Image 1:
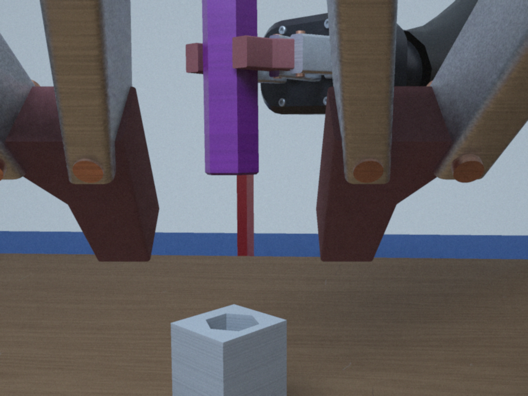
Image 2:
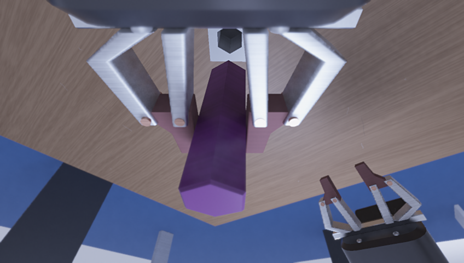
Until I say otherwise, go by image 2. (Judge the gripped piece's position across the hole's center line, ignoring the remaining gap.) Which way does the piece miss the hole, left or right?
right

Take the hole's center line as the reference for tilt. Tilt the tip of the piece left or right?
Left

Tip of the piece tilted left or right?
Right
